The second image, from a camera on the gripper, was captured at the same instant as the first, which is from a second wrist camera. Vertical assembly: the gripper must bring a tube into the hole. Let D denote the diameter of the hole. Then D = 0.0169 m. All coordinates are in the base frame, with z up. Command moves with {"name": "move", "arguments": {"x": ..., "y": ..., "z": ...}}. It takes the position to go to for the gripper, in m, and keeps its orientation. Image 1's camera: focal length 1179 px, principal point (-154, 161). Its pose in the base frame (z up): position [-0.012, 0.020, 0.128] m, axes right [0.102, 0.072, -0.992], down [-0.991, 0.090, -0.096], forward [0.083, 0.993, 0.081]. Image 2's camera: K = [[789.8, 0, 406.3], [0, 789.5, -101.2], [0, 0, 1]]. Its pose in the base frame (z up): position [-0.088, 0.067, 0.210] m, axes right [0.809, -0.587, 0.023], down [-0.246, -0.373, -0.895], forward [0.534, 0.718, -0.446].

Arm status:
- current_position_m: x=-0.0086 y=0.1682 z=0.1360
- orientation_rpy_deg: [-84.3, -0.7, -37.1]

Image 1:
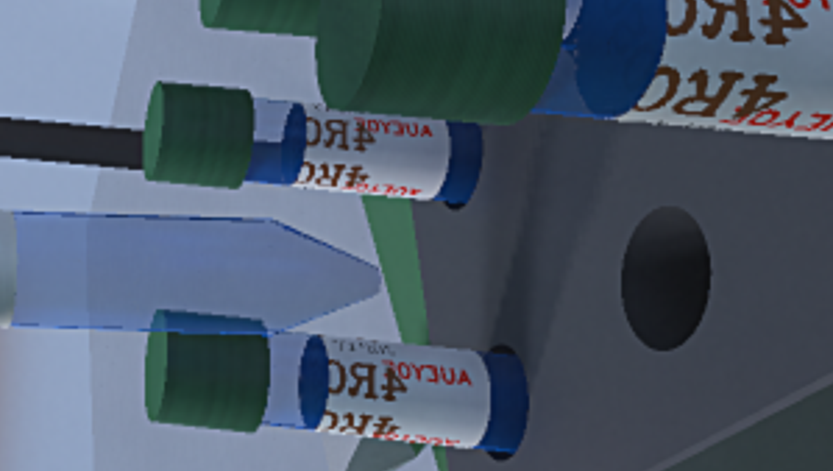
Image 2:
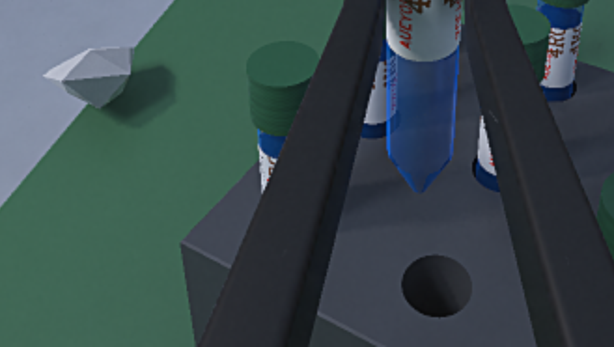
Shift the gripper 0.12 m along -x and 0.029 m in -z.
{"name": "move", "arguments": {"x": -0.1286, "y": 0.1682, "z": 0.1070}}

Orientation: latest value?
[-84.3, -0.7, -37.1]
